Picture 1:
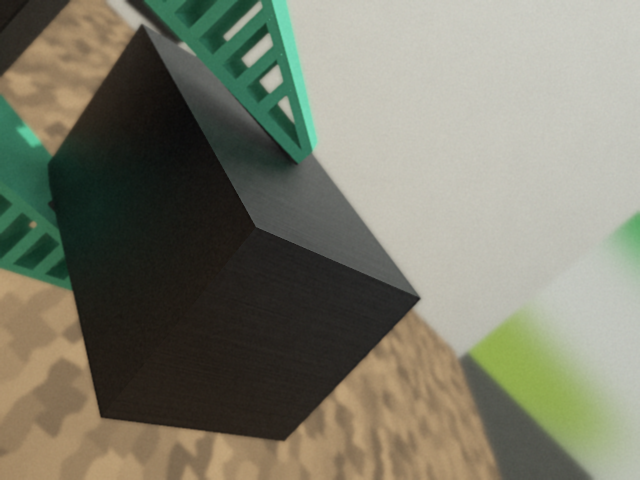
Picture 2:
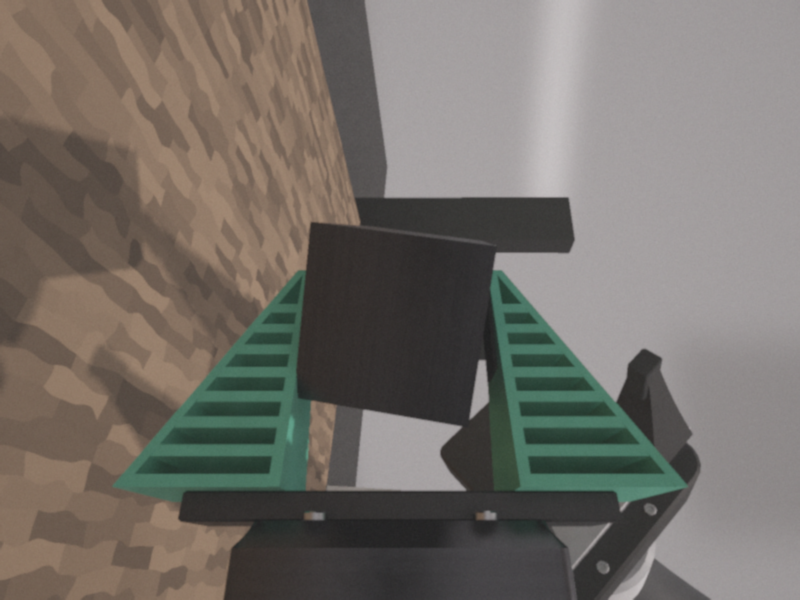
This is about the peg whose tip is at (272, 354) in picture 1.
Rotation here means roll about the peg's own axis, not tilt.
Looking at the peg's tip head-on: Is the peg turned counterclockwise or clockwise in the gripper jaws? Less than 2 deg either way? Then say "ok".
counterclockwise
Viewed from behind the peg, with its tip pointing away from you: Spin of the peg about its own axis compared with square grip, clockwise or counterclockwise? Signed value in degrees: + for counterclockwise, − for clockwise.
-7
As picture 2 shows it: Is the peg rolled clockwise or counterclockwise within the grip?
clockwise
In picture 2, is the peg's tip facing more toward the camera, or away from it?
away
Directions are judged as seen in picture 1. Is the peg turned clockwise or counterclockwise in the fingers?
counterclockwise
